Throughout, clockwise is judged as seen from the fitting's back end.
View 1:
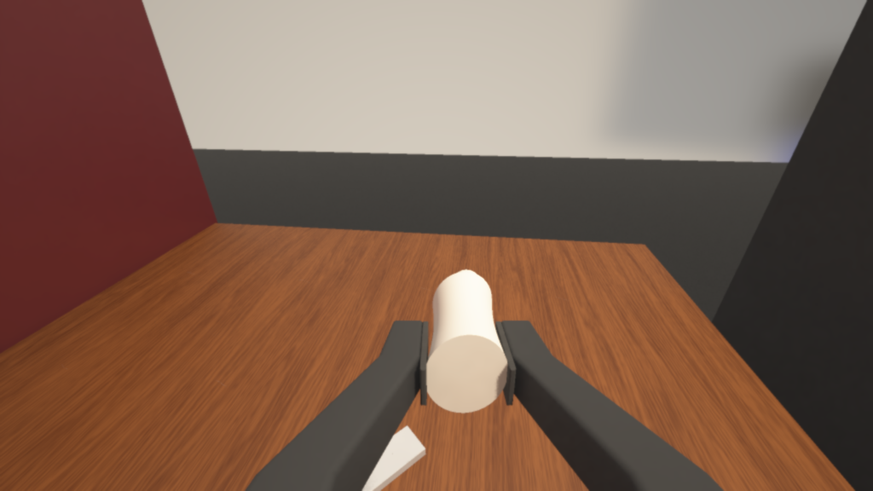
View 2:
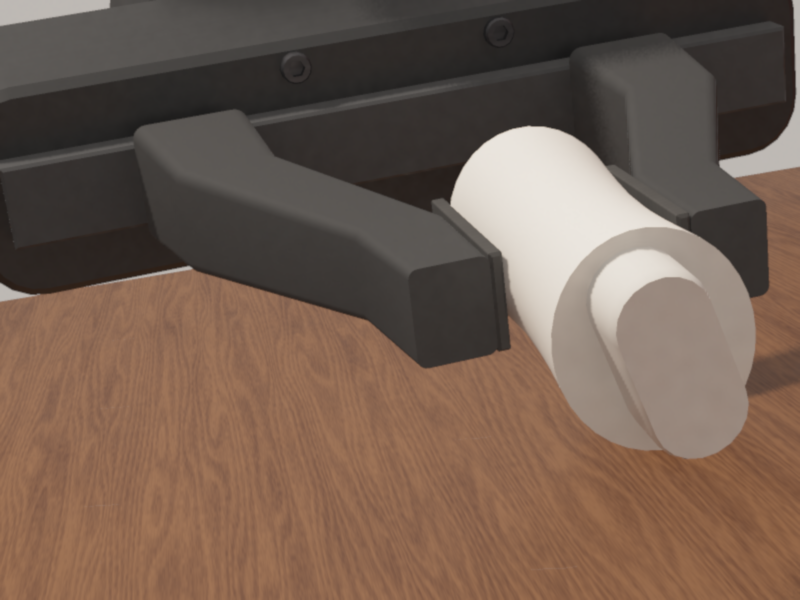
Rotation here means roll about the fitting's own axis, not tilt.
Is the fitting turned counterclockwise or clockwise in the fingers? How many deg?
18° clockwise
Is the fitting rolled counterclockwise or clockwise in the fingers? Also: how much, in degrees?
18° clockwise
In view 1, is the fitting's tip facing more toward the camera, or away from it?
Away
